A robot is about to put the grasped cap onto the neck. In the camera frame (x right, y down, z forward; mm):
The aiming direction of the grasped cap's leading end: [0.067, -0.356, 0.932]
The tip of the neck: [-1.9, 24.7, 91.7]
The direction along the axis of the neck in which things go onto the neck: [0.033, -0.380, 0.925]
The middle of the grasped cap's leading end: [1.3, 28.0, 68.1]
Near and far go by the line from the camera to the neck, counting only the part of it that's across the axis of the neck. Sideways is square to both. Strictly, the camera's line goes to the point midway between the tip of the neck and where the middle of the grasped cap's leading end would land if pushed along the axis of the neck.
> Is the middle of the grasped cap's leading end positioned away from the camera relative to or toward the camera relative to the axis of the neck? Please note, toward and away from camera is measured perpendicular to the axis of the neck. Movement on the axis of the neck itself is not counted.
Toward
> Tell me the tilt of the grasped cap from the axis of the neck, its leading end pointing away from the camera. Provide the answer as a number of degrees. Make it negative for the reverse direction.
1.4
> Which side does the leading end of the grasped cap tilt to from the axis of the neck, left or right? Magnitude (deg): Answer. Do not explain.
Right, 2.0 degrees
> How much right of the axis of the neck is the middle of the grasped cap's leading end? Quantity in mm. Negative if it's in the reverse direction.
3.7
